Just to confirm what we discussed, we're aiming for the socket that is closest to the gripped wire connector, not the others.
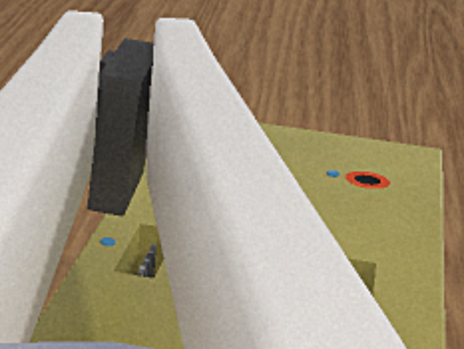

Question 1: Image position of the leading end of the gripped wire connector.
(116, 191)

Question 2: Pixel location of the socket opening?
(146, 249)

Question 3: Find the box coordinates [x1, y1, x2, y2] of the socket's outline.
[113, 223, 177, 278]

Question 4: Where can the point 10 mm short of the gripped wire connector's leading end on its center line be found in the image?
(124, 123)

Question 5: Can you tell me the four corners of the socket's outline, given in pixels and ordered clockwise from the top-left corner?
(140, 223), (177, 229), (154, 278), (113, 271)

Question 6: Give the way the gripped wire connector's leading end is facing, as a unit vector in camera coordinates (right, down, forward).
[-0.11, 0.97, 0.23]

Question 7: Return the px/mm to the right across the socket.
7.2

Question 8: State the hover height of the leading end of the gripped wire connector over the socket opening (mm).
8.7

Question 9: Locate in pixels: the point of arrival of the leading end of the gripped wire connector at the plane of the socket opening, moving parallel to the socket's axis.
(112, 250)

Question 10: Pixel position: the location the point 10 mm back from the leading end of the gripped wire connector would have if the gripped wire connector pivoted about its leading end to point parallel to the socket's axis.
(121, 122)

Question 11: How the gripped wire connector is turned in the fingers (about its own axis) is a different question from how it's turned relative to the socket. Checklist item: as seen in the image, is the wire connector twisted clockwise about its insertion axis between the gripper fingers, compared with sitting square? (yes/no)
Yes

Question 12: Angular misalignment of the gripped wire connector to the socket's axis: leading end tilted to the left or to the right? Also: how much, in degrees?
3° left

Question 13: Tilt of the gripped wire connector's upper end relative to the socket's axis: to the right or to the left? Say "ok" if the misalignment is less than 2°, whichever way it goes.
right

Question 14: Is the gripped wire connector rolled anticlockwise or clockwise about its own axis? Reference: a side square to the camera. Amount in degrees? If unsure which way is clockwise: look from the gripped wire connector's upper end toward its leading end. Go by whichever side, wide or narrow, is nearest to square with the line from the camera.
8° clockwise

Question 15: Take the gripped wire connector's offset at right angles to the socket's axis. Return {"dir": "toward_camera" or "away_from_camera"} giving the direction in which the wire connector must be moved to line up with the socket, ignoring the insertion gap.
{"dir": "away_from_camera"}

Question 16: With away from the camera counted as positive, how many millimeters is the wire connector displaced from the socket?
-1.0 mm

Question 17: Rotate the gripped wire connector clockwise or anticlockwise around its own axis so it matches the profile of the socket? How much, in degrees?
3° clockwise

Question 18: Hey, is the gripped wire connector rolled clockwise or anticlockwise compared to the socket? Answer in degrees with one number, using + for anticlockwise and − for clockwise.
3

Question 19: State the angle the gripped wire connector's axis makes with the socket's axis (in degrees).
3

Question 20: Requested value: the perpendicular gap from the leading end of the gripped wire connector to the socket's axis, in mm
4.9
